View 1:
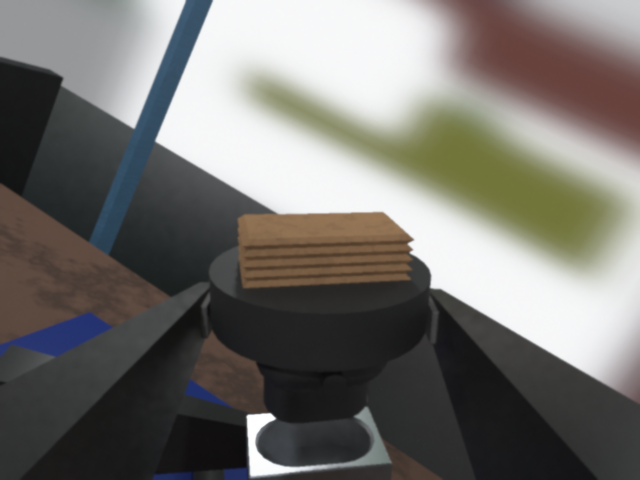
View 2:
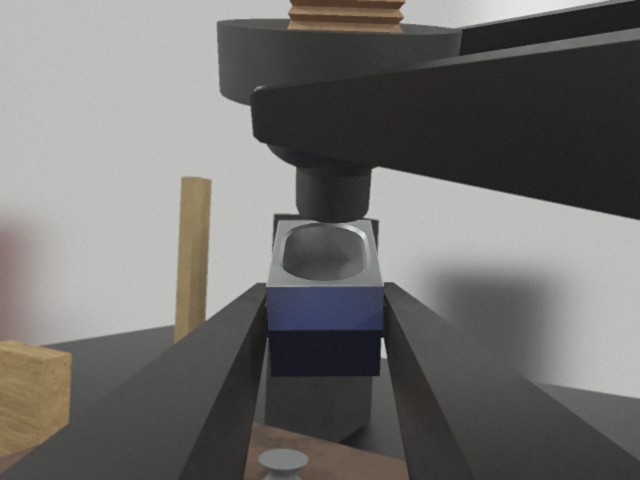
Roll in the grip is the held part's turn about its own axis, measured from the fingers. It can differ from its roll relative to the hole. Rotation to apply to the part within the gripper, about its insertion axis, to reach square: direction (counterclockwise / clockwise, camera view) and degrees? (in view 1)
clockwise, 12°
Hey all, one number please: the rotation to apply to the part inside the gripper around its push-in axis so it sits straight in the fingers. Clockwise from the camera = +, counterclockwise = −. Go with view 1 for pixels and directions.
12°
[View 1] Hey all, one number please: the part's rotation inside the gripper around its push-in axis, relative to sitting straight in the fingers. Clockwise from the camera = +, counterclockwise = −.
-12°
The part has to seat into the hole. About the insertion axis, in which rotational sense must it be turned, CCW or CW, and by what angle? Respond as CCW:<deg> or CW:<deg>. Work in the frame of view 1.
CW:2
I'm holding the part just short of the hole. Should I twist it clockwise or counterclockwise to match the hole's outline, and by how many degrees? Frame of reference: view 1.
Clockwise, 2 degrees.
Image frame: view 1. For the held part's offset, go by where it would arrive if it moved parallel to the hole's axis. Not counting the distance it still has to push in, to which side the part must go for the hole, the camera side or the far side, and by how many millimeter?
To the far side, 1.7 mm.
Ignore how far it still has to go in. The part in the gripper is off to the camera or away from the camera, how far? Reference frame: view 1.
To the camera, 1.7 mm.
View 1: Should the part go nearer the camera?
No
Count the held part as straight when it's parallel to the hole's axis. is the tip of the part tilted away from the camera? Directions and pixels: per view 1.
yes
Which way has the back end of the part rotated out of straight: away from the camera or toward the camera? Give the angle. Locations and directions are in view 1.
Toward the camera, 2°
